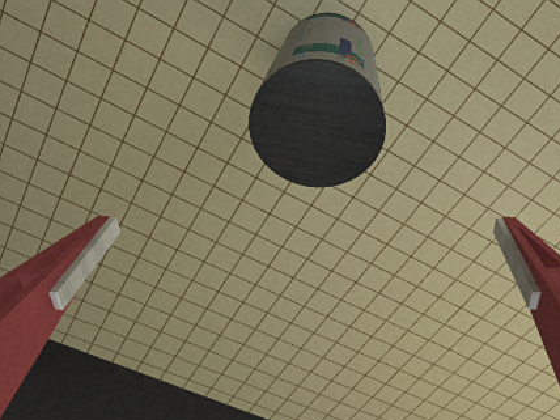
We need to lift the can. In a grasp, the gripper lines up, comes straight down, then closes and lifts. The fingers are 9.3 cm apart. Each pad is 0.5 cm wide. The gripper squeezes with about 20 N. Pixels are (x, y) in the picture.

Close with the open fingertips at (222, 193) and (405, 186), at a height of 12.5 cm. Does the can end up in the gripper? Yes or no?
No
